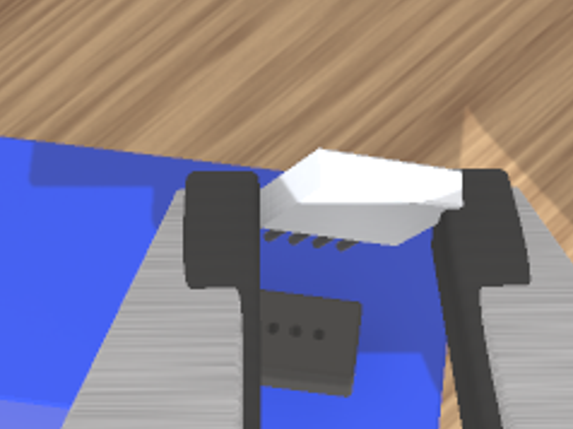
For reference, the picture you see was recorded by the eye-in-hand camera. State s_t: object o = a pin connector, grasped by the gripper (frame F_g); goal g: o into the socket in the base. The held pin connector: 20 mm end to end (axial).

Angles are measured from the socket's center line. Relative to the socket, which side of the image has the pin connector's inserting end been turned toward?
Left
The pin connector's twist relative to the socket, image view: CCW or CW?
CCW
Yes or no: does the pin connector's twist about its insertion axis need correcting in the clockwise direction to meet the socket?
Yes
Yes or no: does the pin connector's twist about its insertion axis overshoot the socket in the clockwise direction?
No
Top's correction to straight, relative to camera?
4° away from the camera.
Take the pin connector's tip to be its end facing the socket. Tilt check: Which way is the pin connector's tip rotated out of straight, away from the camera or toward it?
The tip is rotated 4° away from the camera.
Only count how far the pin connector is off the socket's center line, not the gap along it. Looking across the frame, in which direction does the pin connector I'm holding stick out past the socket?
To the right.
